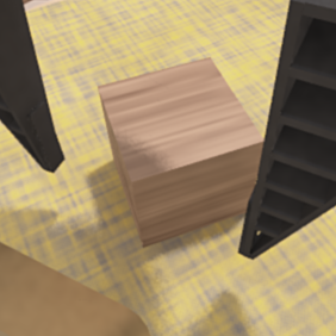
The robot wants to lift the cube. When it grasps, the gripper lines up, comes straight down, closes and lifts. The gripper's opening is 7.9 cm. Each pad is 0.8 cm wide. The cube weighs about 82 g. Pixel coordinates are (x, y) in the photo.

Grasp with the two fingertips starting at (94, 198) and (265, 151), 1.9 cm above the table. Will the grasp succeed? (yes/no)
yes
